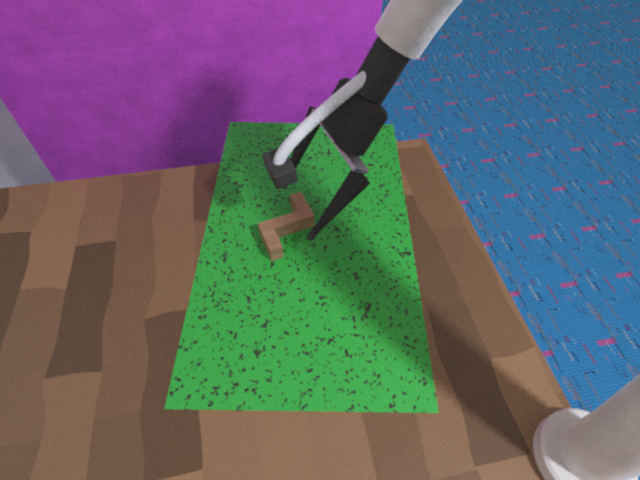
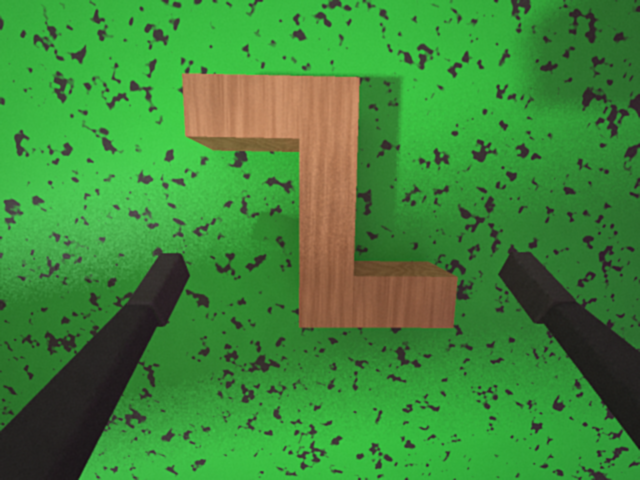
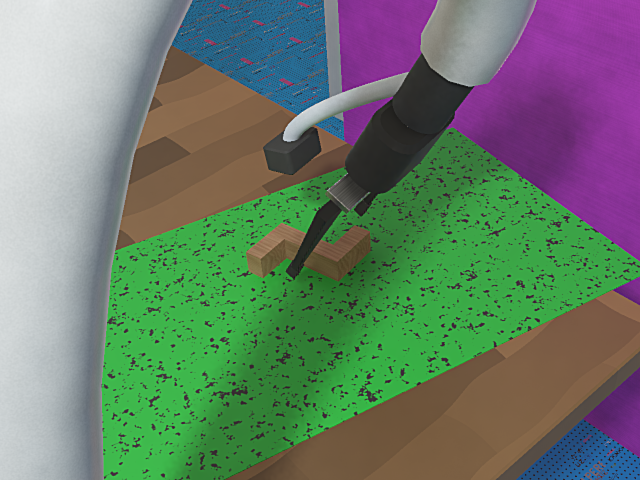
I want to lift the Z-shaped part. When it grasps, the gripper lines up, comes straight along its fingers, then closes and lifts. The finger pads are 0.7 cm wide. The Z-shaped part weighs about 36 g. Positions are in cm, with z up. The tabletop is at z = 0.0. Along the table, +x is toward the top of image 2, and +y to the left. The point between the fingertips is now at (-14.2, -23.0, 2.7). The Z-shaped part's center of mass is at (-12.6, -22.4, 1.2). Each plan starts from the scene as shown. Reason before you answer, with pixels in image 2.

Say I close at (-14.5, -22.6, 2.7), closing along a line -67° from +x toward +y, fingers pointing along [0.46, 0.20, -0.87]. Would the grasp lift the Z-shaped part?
Open fingertips: (191, 332) and (481, 208)
Their height above the table: 2.7 cm
Way in: clear.
Between the pads: nothing. They close 0.2 cm short of it.
Answer: No.

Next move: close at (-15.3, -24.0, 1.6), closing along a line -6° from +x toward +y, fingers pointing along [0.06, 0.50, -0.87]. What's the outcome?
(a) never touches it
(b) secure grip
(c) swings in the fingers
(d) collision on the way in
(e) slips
Open fingertips: (355, 411) and (393, 144)
Their height above the table: 1.6 cm
Way in: clear.
The fingers overlap it by 1.0 cm from their tips.
Width at the pads: 1.8 cm
Once gripped, the pads press on it head-on.
Weight: about 36 g
Center of mass: (325, 208)
The pads can hold that.
Answer: b

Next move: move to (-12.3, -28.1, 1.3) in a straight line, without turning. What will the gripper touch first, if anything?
Path of the gripper's tip: (346, 263) to (487, 201)
Height above the table: 2.7 cm to 1.3 cm
After 3.9 cm, a finger hits the Z-shaped part at (300, 246).
Answer: The Z-shaped part

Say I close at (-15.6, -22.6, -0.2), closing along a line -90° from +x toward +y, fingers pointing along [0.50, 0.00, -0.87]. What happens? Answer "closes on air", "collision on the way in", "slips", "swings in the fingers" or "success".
Open fingertips: (212, 281) and (445, 278)
Their height above the table: -0.2 cm
Way in: a finger hits the table at (198, 297).
Answer: collision on the way in

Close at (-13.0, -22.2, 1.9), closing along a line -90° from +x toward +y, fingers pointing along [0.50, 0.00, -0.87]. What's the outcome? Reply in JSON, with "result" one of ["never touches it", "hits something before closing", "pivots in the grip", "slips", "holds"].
Open fingertips: (170, 222) and (466, 220)
Their height above the table: 1.9 cm
Way in: clear.
The fingers overlap it by 0.7 cm from their tips.
Width at the pads: 1.7 cm
Once gripped, the pads press on it head-on.
Weight: about 36 g
Center of mass: (325, 208)
The pads can hold that.
Answer: {"result": "holds"}

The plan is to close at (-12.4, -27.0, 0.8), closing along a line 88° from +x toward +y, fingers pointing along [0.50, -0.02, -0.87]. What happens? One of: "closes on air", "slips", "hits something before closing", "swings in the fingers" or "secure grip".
Open fingertips: (317, 198) and (578, 209)
Their height above the table: 0.8 cm
Way in: a finger hits the Z-shaped part at (299, 240).
Answer: hits something before closing
